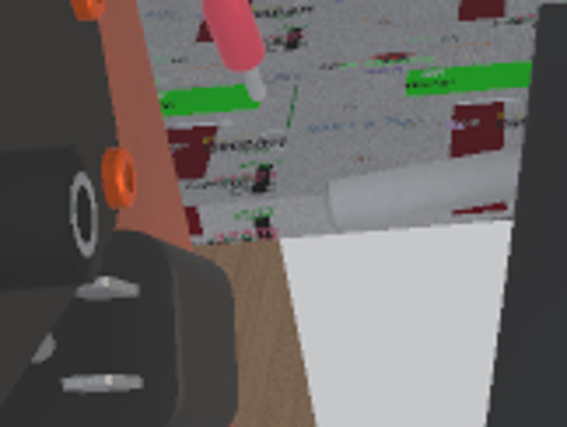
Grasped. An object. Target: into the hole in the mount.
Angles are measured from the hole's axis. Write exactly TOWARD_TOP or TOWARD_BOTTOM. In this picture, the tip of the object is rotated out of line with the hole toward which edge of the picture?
TOWARD_BOTTOM

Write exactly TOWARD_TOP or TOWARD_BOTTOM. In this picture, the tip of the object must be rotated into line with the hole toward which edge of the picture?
TOWARD_TOP

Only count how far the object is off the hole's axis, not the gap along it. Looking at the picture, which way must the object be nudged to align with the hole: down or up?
Up
